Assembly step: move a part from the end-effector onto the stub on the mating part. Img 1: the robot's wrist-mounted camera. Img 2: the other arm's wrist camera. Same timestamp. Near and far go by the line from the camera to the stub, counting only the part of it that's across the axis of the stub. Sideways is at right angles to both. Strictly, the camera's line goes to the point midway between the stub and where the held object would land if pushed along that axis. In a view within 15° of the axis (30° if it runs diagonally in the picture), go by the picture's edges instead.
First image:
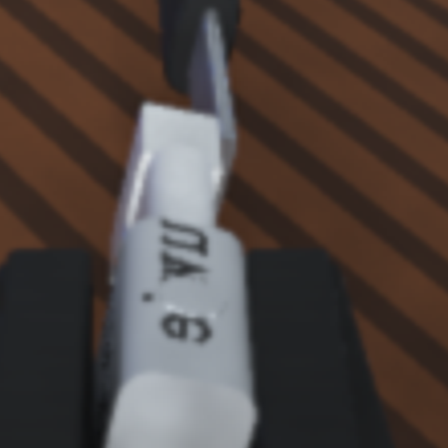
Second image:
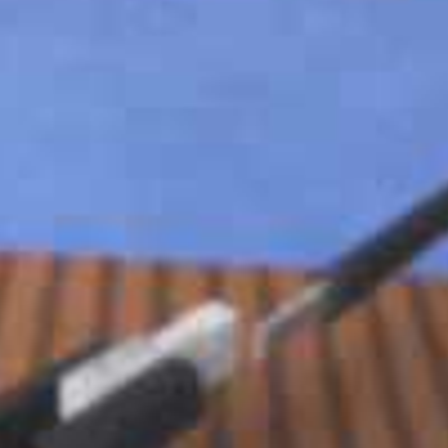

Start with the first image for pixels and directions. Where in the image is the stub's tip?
(219, 176)

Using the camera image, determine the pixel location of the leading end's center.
(165, 175)

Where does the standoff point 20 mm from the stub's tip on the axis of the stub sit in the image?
(234, 288)

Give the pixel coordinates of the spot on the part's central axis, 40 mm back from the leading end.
(166, 431)

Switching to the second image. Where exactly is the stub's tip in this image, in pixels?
(258, 344)

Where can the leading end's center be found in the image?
(222, 336)

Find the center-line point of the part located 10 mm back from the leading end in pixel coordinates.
(195, 353)

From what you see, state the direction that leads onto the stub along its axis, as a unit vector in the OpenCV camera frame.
[0.54, -0.40, 0.74]

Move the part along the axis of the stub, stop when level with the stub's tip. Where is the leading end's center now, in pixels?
(235, 327)

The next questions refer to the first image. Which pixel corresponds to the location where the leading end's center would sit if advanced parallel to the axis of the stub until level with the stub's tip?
(163, 148)

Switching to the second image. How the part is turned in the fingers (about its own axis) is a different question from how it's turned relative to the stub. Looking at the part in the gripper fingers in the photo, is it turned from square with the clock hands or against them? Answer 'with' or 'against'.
with

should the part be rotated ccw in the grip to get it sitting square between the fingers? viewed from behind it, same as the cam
yes

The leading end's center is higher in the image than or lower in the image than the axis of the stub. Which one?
Higher

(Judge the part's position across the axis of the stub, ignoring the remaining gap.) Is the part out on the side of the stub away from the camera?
Yes

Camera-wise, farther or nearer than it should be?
Farther

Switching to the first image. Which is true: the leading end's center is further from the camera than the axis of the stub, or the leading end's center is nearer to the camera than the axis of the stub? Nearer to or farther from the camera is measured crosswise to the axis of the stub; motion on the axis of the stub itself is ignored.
Nearer

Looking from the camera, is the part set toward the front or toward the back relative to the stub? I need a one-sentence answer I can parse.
It is set toward the front.
